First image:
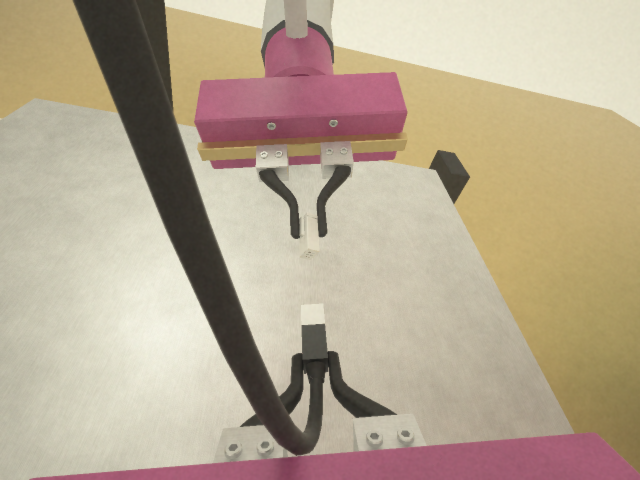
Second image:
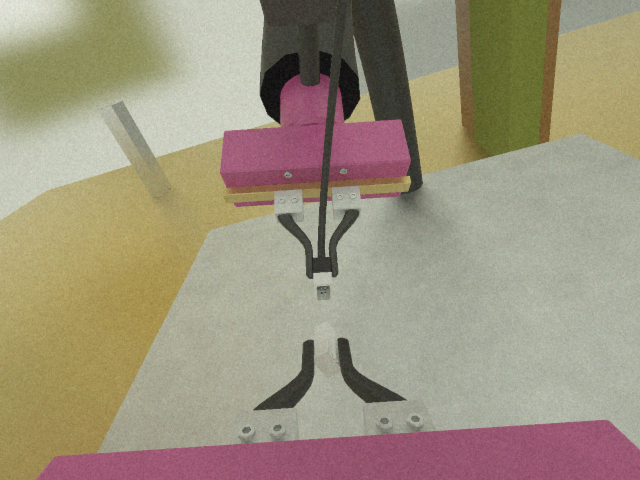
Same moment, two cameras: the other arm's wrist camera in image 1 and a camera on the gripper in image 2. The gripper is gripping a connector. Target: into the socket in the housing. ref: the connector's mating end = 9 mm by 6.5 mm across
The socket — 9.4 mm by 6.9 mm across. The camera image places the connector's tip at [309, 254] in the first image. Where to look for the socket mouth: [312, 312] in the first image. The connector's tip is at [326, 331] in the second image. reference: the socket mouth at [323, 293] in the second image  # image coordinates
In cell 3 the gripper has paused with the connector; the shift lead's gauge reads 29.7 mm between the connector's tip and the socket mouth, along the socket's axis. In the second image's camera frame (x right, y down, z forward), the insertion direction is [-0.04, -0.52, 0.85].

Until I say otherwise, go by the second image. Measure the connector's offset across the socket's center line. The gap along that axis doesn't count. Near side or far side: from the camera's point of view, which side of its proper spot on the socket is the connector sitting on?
Near side

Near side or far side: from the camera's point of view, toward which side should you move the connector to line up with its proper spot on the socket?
Far side

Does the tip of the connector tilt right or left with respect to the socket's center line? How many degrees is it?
1 deg right

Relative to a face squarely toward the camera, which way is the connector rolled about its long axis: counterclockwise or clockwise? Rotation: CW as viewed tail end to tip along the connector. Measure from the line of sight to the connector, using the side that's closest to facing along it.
Counterclockwise

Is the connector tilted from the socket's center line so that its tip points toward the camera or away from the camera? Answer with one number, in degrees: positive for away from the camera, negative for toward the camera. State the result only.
+12

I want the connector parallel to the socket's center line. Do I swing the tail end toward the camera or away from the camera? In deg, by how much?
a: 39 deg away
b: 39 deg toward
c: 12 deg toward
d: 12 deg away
d

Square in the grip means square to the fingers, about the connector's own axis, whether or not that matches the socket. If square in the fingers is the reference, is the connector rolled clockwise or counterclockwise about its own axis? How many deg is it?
31 deg counterclockwise

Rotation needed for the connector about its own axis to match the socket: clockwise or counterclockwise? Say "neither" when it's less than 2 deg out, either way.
Clockwise

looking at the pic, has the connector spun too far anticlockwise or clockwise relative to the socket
anticlockwise
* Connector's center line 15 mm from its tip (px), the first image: [308, 229]
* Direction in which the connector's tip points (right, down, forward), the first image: [0.05, 0.83, -0.55]
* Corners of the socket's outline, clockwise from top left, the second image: [316, 286], [330, 285], [330, 299], [317, 300]
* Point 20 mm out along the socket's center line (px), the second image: [325, 321]
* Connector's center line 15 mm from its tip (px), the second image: [326, 354]
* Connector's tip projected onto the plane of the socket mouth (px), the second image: [323, 287]
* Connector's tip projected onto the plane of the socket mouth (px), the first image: [312, 306]
